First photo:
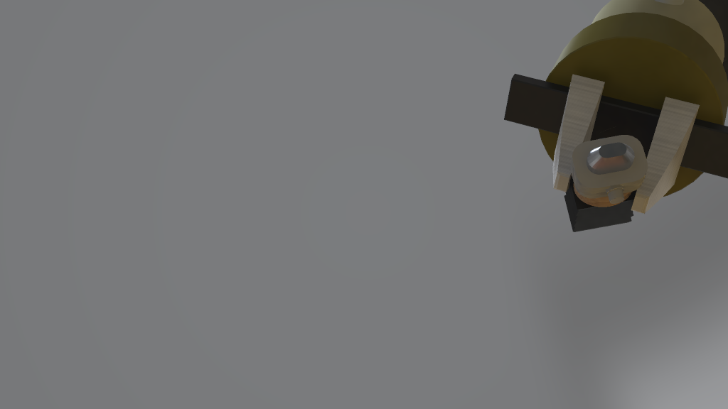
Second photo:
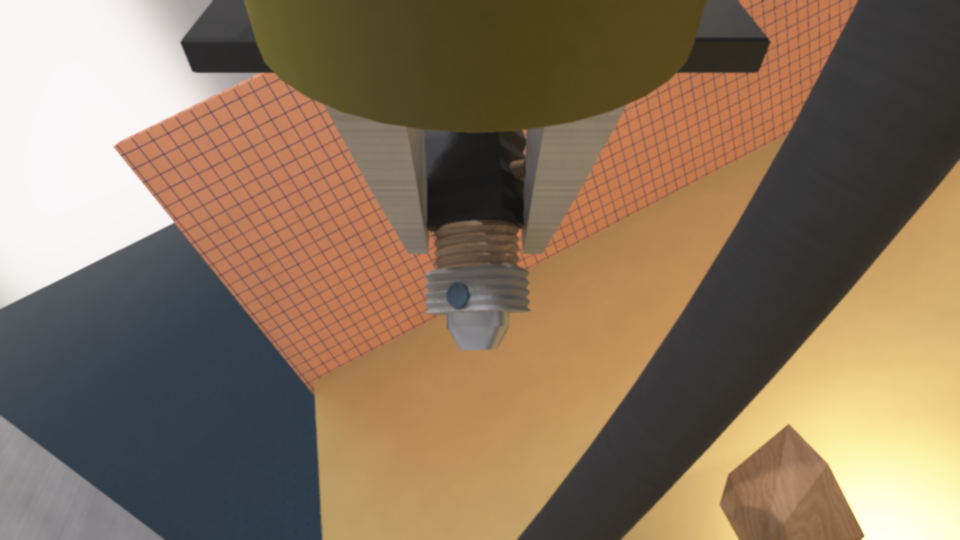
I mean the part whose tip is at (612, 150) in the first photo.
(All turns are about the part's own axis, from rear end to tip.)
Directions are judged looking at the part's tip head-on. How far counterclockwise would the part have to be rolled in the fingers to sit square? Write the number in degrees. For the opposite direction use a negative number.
-29

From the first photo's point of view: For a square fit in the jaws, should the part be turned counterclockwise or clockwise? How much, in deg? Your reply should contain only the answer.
clockwise, 29 deg
